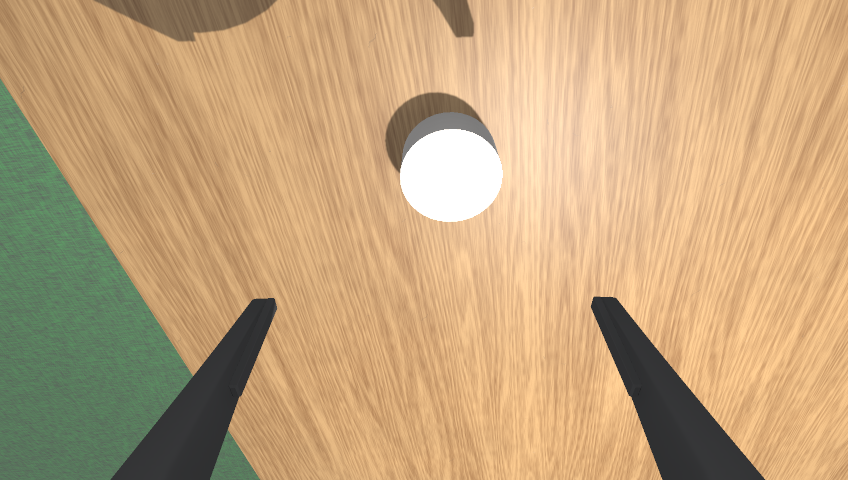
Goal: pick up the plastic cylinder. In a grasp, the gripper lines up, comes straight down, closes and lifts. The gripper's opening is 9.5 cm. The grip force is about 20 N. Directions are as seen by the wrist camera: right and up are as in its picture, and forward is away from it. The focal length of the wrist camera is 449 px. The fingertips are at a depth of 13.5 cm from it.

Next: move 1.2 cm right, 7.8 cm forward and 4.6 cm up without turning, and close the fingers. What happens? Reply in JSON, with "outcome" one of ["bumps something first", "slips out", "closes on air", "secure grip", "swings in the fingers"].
{"outcome": "closes on air"}

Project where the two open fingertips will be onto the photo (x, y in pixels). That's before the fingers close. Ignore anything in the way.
[355, 183] and [555, 181]

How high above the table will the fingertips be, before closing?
2.8 cm
